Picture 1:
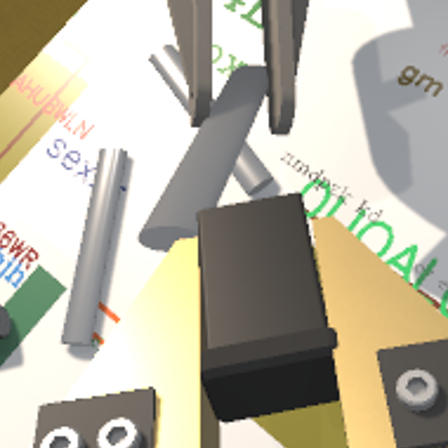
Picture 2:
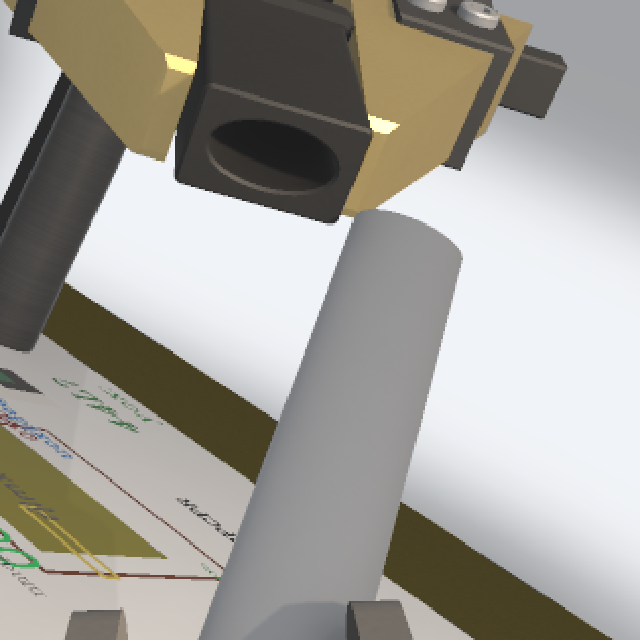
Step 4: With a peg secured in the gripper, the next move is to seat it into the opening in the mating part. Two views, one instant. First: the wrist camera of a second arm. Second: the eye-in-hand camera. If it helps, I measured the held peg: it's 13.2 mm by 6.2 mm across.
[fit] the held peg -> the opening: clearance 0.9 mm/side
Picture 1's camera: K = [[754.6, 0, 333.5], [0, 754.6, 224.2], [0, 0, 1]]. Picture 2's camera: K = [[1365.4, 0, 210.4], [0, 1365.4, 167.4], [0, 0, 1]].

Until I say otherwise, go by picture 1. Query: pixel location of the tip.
(169, 239)

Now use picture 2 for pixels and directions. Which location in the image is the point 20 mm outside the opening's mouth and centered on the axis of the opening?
(283, 245)

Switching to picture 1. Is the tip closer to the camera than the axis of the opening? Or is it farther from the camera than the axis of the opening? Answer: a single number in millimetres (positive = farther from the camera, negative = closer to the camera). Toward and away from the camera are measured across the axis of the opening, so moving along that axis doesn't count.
+6.1

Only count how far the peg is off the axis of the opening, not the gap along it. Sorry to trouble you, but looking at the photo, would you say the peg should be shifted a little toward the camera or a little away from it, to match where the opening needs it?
toward

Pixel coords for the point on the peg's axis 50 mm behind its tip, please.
(225, 128)

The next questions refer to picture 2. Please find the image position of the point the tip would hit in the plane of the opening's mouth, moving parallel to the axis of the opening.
(404, 224)

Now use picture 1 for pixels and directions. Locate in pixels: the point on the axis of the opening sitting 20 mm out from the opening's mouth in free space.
(245, 155)

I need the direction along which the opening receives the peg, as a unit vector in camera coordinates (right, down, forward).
[0.17, 0.71, -0.68]

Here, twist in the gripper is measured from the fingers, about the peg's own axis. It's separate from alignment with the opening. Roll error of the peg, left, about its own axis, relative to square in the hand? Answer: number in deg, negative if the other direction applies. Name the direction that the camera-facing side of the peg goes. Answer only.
+18

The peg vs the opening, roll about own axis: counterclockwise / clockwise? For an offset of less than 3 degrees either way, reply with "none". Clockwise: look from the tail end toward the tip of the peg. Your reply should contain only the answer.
none

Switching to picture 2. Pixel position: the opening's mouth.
(273, 157)

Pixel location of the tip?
(408, 239)

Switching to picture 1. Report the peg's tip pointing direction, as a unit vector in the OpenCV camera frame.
[-0.10, 0.54, -0.83]

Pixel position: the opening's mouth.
(254, 223)

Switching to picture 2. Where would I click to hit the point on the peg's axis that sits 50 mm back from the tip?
(297, 593)

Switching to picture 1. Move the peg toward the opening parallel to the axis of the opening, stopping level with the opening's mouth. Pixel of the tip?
(169, 251)

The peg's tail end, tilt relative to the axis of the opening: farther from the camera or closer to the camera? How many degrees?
Farther, 13 degrees

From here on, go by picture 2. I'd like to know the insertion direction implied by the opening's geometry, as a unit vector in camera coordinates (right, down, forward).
[-0.01, -0.45, 0.89]

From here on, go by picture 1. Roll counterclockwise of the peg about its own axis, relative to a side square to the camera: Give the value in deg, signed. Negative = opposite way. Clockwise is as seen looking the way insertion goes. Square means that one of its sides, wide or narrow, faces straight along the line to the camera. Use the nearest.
-33
